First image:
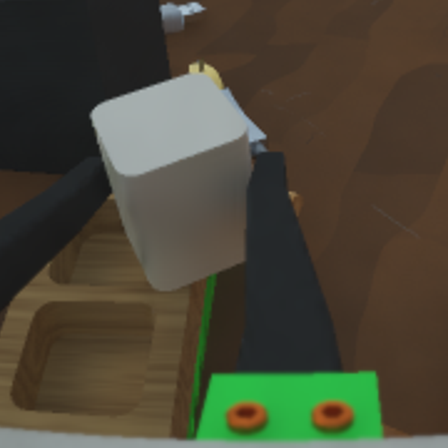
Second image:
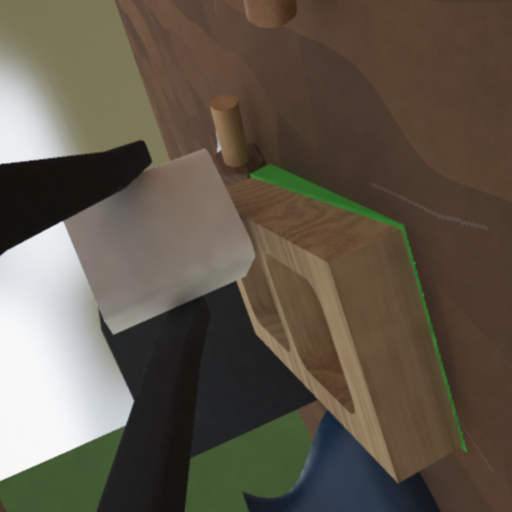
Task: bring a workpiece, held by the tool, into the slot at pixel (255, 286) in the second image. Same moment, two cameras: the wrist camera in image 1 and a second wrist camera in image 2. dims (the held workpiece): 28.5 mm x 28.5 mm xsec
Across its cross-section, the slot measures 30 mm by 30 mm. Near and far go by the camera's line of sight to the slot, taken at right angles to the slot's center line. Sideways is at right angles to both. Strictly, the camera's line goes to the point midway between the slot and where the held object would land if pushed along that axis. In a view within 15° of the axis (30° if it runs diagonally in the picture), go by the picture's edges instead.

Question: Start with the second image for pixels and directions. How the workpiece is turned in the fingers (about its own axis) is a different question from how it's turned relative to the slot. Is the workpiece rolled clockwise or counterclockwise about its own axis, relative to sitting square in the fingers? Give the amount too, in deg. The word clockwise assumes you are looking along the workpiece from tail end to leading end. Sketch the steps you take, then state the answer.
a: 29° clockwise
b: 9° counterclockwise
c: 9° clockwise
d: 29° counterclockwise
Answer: Across its leading end, its midline runs from [201, 165] to [249, 267]
Square in the fingers, that would run from [205, 161] to [243, 267]
So it's rolled about 29° counterclockwise
So: d

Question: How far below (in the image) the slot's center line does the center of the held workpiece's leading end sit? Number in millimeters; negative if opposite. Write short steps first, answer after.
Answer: Leading end at [225, 215], slot at [255, 286]
Gap along the axis ≈ 1.1 mm
Pushed straight in, it lands at [229, 214]
Its miss has a component of 77.0 px toward the top of the picture
Scale that way ≈ 4.0 px/mm
Offset = 77.0 / 4.0 = 19.2 mm
So: -19.2

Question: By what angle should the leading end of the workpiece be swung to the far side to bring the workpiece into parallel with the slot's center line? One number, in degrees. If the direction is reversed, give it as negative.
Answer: 0

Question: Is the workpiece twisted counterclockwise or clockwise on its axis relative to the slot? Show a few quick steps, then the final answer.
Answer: Across its leading end, its midline runs from [201, 165] to [249, 267]
Matched to the slot, that would run from [205, 161] to [243, 267]
So it's rolled about 29° counterclockwise
So: counterclockwise

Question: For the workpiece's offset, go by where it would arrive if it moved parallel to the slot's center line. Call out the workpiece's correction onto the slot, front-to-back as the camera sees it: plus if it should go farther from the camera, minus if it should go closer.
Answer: +5.9 mm

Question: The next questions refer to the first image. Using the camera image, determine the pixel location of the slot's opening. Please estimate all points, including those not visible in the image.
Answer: [113, 239]

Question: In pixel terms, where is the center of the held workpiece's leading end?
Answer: [191, 235]

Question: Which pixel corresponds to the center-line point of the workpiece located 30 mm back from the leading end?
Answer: [169, 138]

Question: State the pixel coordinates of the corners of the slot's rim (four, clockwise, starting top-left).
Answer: [73, 199], [180, 197], [162, 286], [43, 284]

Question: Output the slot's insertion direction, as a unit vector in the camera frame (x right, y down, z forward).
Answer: [0.03, 0.77, 0.63]

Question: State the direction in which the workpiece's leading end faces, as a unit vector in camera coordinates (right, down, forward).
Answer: [0.03, 0.77, 0.63]

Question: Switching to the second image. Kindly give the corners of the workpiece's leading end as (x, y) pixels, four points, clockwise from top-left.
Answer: [204, 142], [256, 252], [243, 280], [199, 185]

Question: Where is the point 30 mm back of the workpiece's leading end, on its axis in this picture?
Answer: [107, 263]

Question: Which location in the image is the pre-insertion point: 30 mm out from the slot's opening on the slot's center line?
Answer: [143, 336]

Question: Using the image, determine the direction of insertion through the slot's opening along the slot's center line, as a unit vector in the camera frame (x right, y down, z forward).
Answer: [0.88, -0.37, 0.28]

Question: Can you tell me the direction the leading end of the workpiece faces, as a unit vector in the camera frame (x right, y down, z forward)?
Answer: [0.88, -0.37, 0.28]

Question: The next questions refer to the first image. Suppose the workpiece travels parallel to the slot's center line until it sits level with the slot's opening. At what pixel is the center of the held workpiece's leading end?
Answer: [191, 238]

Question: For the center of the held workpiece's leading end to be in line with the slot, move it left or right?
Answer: left

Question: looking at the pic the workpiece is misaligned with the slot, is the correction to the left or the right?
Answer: to the left
